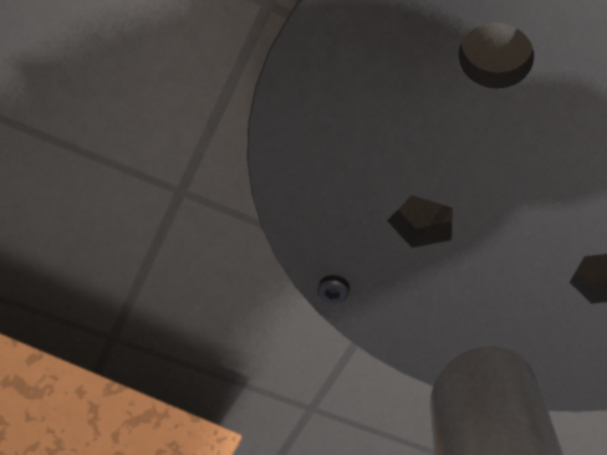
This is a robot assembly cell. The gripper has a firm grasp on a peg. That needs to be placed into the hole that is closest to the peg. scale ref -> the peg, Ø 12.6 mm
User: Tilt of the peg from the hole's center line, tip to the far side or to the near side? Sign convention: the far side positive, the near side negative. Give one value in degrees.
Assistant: +22.6
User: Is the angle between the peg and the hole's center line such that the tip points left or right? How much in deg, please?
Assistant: Left, 9.0°
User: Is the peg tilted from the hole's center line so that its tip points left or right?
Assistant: Left
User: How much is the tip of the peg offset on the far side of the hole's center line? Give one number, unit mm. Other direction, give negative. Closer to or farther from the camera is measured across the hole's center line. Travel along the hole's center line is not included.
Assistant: +14
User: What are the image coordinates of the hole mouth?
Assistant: [496, 56]
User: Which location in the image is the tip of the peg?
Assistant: [485, 399]
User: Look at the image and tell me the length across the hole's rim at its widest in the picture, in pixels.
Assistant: 76 px
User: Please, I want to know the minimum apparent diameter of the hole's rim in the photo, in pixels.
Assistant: 66 px
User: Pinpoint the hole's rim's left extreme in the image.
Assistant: [458, 53]
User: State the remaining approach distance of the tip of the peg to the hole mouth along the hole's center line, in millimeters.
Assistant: 55 mm
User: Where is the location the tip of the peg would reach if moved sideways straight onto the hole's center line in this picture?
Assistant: [476, 313]
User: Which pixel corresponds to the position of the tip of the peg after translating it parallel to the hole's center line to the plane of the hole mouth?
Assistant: [501, 122]
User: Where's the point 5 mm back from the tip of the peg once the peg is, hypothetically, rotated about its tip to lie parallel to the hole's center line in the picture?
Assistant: [482, 441]
